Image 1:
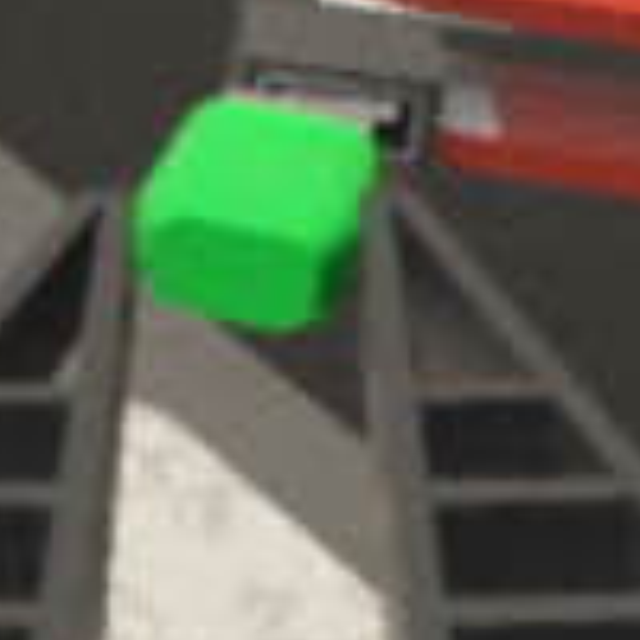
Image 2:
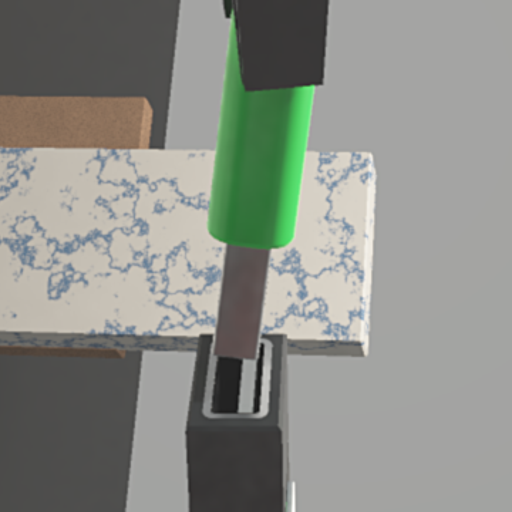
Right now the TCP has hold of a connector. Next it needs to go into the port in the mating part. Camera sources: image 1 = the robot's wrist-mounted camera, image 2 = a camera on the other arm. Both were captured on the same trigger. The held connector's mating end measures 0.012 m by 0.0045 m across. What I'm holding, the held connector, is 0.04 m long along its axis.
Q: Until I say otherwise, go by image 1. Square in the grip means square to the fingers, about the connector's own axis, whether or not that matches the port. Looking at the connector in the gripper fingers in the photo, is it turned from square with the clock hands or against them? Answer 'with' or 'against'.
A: with
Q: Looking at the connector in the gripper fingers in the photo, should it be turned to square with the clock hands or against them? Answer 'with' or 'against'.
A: against
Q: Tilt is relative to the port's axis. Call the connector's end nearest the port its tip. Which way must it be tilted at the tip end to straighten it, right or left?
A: left
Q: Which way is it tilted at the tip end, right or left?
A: right
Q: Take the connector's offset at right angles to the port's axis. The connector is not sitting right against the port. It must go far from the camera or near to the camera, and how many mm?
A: Far from the camera, by 0.6 mm.
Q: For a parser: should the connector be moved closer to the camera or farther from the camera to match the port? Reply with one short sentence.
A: It should be moved farther from the camera.
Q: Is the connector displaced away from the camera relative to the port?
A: No
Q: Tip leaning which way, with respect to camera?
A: Away from the camera.
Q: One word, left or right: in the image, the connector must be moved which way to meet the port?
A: right
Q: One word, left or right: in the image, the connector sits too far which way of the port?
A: left
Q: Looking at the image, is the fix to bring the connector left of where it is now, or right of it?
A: The fix is to bring it right.
